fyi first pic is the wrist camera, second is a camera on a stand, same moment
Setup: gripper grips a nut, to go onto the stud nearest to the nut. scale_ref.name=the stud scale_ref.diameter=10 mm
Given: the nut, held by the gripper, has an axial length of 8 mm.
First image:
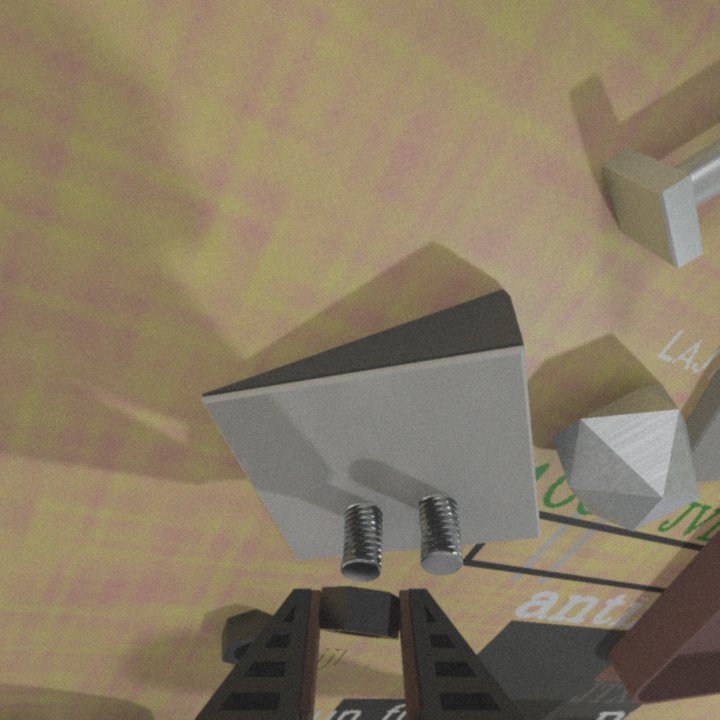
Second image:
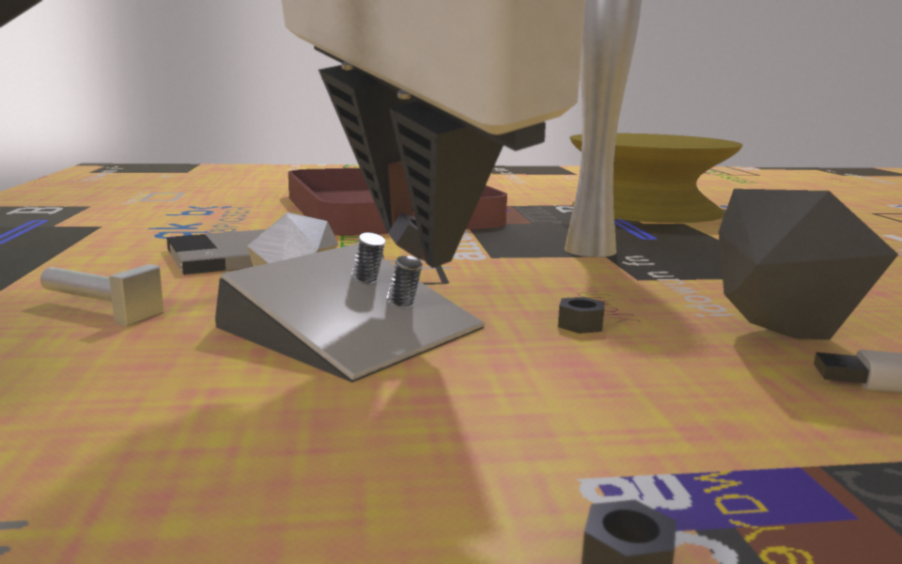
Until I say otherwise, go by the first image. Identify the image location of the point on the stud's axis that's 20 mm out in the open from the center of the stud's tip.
[355, 662]

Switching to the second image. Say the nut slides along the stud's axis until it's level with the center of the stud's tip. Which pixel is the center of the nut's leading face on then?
[407, 261]

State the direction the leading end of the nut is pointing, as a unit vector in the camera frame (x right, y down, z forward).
[-0.54, 0.81, 0.24]

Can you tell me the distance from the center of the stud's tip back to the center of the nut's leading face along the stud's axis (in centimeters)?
0.52 cm

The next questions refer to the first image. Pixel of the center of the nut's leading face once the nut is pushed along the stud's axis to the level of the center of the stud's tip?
[363, 571]

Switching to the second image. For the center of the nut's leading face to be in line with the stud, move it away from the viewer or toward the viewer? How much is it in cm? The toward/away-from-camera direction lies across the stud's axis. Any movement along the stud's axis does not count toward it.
Toward, 0.01 cm

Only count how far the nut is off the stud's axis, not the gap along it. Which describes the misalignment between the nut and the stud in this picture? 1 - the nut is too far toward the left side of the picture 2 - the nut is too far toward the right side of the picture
1

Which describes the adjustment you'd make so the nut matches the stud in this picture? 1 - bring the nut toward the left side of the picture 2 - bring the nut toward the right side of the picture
2

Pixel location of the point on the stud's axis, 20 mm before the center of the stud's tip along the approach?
[422, 209]

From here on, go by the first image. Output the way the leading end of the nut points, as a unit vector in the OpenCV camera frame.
[0.11, -0.87, 0.49]

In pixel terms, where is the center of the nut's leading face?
[362, 592]

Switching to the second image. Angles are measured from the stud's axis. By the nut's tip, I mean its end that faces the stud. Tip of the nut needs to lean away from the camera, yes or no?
Yes

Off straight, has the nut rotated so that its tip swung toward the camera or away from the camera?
Toward the camera

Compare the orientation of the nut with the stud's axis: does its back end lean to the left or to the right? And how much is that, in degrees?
Right, 19 deg

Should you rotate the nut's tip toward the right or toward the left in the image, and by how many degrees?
Toward the right, 19°

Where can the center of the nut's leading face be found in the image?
[410, 247]

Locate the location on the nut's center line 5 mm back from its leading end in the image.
[417, 236]

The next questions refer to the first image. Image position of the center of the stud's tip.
[360, 572]

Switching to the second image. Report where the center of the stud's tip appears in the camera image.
[409, 261]

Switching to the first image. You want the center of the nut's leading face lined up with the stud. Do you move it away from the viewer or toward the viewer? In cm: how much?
Away, 0.06 cm

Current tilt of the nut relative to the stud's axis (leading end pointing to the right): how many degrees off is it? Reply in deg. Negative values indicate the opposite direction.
3
